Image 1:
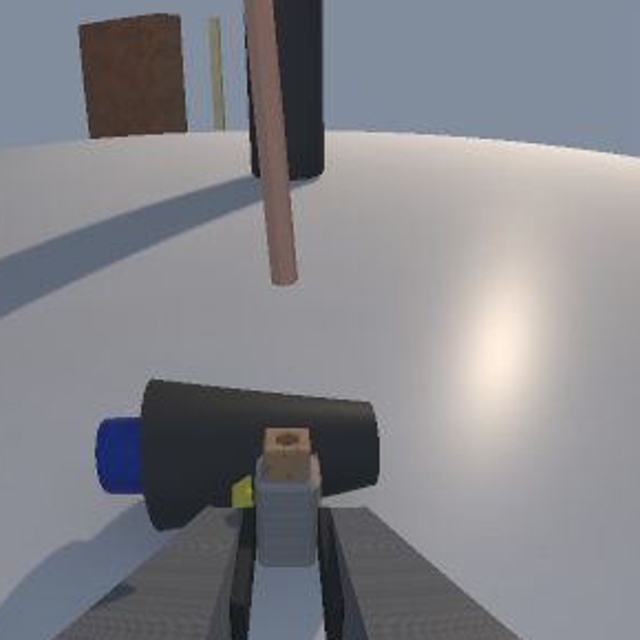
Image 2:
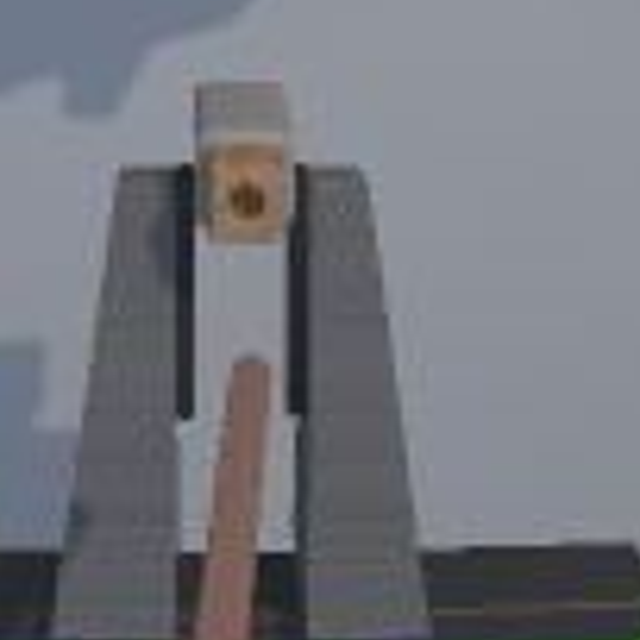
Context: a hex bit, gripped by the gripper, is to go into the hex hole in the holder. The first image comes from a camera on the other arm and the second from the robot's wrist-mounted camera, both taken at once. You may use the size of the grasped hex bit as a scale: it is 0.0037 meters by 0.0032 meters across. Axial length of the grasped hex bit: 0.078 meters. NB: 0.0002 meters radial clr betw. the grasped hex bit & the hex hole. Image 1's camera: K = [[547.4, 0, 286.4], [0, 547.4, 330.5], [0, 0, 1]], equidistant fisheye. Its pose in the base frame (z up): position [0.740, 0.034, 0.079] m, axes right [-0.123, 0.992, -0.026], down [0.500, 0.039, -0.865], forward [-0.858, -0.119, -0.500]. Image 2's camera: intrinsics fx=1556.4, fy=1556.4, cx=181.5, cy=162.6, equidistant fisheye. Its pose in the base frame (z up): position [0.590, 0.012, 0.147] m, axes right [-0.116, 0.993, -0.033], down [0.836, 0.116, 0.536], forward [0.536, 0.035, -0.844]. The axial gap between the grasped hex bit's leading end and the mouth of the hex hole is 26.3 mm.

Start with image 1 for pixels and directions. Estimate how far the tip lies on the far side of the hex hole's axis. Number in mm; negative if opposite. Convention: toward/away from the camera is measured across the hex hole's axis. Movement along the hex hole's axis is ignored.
-4
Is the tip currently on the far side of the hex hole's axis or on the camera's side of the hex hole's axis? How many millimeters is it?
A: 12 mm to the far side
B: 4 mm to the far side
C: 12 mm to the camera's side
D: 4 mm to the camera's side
D
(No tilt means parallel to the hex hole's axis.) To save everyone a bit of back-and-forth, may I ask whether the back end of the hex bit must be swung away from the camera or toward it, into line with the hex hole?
Away
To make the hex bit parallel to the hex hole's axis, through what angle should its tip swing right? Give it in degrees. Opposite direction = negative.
-5
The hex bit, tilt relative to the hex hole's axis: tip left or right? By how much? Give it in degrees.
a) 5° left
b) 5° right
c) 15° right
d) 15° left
b
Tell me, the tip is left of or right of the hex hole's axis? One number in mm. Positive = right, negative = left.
0
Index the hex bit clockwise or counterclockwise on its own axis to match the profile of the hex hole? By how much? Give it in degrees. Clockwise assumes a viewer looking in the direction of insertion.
Can't tell exactly from this view: somewhere between 17° clockwise and 21° counterclockwise. A closer look or another angle would help.
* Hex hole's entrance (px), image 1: (286, 438)
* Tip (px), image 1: (284, 282)
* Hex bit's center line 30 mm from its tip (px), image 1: (263, 58)
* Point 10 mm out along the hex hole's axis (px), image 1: (286, 381)
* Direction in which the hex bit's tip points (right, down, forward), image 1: [0.09, 0.92, 0.37]
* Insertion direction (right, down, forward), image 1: [0.00, 0.95, 0.31]
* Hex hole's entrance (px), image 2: (245, 205)
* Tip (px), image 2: (251, 370)
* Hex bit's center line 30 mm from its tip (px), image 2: (224, 603)
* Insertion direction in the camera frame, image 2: [0.01, -0.35, 0.94]
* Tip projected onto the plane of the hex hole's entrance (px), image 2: (242, 243)
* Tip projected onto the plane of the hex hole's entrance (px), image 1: (285, 451)
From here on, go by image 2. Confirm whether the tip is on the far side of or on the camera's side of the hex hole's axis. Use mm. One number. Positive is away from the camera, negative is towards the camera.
4
